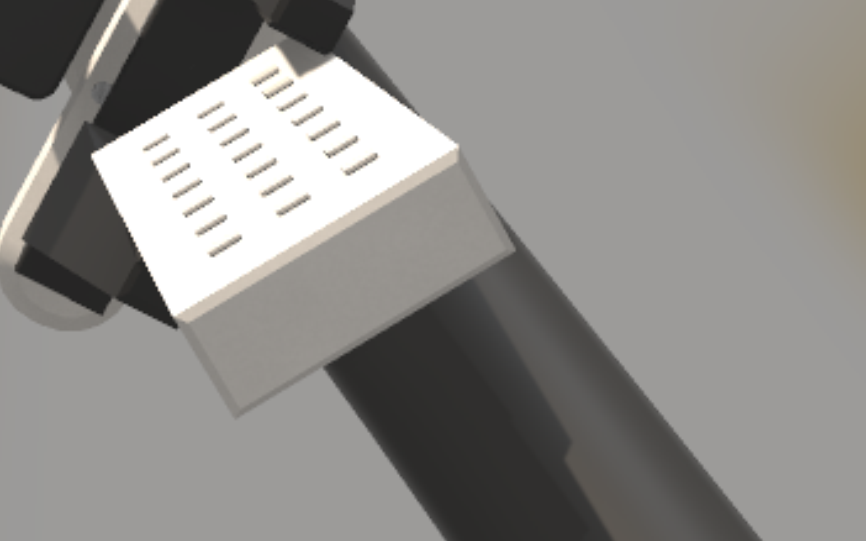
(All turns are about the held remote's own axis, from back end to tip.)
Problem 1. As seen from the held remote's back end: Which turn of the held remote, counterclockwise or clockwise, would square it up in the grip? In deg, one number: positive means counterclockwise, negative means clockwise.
-32

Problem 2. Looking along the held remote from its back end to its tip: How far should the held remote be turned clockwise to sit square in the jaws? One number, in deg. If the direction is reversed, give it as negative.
+32

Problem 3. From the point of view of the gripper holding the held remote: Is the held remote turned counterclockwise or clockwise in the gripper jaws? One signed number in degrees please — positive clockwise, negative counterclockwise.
-32

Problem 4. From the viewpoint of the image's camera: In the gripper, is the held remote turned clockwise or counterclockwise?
Clockwise
